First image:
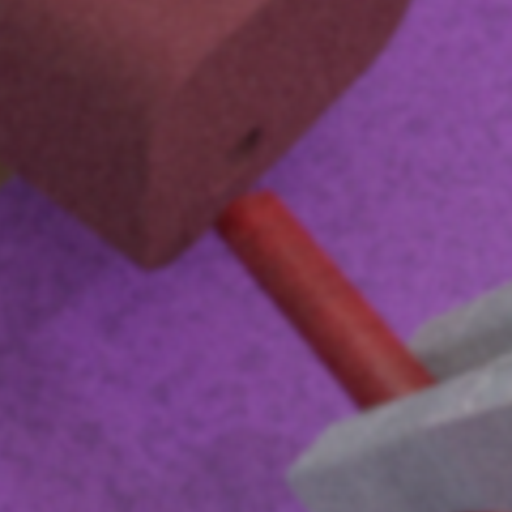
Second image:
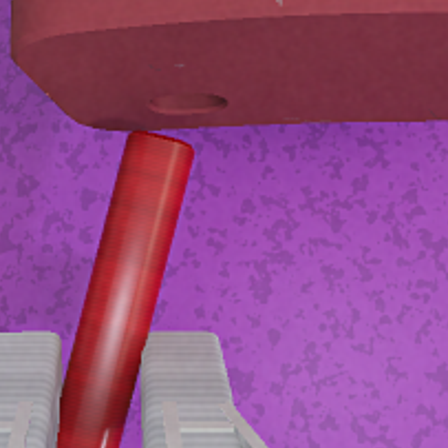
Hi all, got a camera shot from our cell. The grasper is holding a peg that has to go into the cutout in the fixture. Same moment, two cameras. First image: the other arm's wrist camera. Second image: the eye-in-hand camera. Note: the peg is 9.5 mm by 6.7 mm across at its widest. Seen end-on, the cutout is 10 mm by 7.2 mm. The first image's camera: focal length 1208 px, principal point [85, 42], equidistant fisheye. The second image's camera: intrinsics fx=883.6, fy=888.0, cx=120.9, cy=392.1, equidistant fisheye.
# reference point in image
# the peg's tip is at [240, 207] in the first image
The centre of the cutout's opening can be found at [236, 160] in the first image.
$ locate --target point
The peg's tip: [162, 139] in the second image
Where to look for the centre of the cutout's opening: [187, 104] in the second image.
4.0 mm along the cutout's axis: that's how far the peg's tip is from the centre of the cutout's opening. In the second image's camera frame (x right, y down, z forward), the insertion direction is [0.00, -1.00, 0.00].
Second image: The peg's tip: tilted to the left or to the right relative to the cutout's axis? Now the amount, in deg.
right, 15 degrees

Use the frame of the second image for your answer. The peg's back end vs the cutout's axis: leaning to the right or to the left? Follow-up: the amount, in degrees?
left, 15 degrees

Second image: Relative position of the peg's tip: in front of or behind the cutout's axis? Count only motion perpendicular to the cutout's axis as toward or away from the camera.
behind

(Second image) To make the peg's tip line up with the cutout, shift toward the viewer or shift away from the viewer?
toward

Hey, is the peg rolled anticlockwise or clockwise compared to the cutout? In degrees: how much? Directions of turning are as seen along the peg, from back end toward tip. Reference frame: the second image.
clockwise, 14 degrees

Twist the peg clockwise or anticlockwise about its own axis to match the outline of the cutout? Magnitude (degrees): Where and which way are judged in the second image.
anticlockwise, 14 degrees

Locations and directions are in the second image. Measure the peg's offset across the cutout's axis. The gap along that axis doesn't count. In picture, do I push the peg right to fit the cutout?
Yes

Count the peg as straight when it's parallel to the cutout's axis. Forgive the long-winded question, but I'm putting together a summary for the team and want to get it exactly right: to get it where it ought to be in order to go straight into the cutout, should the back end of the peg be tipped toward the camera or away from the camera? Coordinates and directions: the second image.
Toward

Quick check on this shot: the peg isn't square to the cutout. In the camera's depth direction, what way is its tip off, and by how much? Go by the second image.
Toward the camera, 4°
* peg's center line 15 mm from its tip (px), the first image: [315, 296]
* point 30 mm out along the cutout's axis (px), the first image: [435, 296]
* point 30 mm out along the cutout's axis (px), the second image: [190, 328]
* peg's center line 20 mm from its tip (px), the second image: [125, 281]
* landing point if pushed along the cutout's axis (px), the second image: [162, 111]
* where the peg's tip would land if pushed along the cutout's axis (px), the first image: [215, 190]

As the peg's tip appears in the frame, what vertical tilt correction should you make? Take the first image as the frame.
Tip tilted down

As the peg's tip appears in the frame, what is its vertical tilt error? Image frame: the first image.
Tip tilted up
